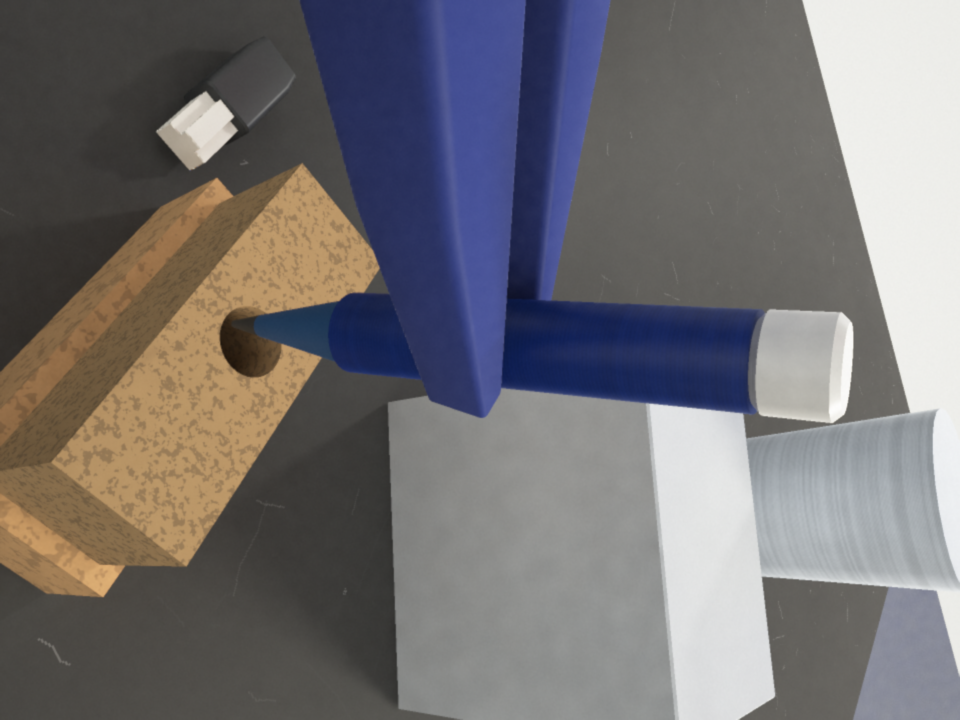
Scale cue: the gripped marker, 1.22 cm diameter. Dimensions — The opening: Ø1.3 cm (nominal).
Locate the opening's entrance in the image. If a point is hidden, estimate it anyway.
(251, 341)
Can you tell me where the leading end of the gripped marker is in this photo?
(234, 323)
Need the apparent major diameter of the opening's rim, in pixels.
73 px
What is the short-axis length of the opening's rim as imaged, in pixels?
60 px
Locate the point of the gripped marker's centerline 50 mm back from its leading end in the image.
(494, 342)
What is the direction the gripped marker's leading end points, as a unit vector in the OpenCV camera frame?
[-0.86, -0.07, 0.50]
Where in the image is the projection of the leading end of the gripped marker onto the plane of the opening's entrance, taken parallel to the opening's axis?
(214, 329)
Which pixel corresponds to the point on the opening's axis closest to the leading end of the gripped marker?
(271, 336)
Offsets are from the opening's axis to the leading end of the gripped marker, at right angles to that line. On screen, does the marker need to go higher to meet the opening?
No
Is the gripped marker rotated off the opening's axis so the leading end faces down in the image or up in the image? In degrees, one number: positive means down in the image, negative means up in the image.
-14.9
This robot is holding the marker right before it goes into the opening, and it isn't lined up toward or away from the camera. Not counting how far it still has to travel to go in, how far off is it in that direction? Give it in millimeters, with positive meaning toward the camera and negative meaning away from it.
+7 mm
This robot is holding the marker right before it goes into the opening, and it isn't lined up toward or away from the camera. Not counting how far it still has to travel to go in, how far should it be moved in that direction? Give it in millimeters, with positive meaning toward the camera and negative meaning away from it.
-7 mm
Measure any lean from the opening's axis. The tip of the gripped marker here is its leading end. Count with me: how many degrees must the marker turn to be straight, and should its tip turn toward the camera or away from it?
5.6 degrees, away from the camera.
